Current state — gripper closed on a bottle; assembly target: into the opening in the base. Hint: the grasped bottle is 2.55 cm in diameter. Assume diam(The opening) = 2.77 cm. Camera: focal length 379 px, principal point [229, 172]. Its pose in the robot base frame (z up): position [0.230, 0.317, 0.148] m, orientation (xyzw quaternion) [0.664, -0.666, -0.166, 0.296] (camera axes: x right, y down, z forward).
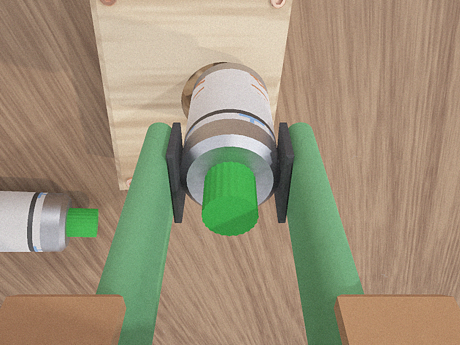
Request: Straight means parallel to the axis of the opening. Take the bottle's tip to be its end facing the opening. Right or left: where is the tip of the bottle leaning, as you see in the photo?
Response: right
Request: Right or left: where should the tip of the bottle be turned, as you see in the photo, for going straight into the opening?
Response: left
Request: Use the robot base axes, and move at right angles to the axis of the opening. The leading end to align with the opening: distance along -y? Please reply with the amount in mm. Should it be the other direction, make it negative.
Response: -2.5
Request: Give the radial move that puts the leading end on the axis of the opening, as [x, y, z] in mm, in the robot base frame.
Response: [-2.9, 2.5, 0.0]
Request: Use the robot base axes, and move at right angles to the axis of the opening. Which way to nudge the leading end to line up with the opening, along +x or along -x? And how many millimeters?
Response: 2.9 mm -x
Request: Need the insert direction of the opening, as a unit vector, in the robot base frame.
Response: [0.00, 0.00, -1.00]
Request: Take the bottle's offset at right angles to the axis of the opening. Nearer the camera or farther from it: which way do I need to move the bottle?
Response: Farther from it.
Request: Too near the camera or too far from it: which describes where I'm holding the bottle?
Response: Too near the camera.
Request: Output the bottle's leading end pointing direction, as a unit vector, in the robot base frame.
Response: [0.01, -0.17, -0.98]
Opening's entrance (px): [220, 100]
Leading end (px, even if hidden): [230, 96]
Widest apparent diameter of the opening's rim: 79 px
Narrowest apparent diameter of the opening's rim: 70 px
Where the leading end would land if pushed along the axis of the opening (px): [228, 92]
